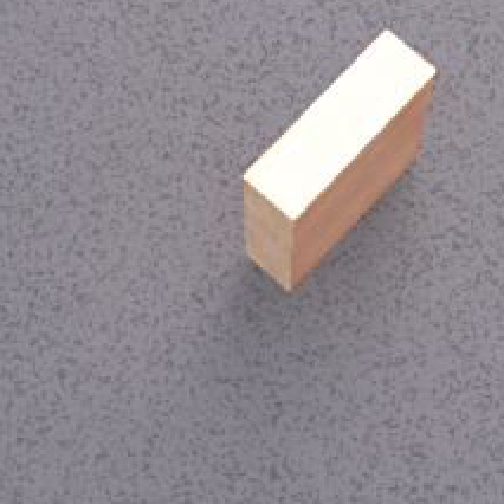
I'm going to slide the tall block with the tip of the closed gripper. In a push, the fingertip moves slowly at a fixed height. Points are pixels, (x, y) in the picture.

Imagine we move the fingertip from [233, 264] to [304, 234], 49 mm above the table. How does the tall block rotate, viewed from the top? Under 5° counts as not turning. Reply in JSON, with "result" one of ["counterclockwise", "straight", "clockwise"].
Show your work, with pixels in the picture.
In the picture, it goes mostly right.
The center of mass is at [335, 167]. Projected to the push's height, it's at [337, 154].
The push's line passes below the center of mass.
Pushing right, below the center of mass, turns it counterclockwise.
Answer: {"result": "counterclockwise"}
